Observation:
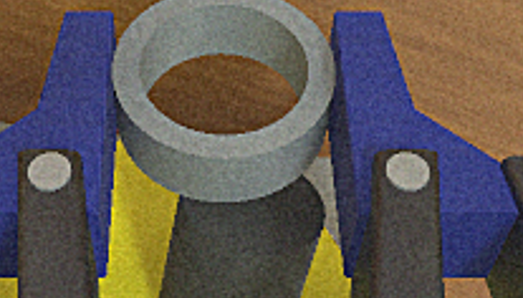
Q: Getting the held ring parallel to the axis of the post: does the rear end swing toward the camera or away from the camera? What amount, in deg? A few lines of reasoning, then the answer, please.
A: Leading end at (222, 114)
10 mm back along its center line: (223, 65)
If it were straight, that would be at (235, 52)
The difference has a component of 12.5 px toward the camera
At about 4.49 px/mm, that's 12.5 / 4.49 = 2.8 mm
Its rear end leans asin(2.8 / 10) = 16° that way, so its leading end points away from the camera
Answer: Away, 16°
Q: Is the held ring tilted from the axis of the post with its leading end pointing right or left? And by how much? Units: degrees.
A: Right, 6°
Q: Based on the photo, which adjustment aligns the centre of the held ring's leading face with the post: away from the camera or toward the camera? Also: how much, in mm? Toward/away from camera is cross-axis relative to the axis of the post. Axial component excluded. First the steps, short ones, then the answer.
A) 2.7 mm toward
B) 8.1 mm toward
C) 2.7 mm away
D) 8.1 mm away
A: Leading end at (222, 114), post at (253, 200)
Gap along the axis ≈ 6.3 mm
Pushed straight on, it lands at (214, 150)
Its miss has a component of 40.0 px away from the camera
Scale that way ≈ 4.95 px/mm
Offset = 40.0 / 4.95 = 8.1 mm
Answer: B
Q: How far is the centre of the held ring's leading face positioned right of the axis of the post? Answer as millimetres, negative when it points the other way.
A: -6.5
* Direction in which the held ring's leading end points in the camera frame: [0.00, 0.63, 0.77]
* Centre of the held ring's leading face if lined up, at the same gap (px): (262, 164)
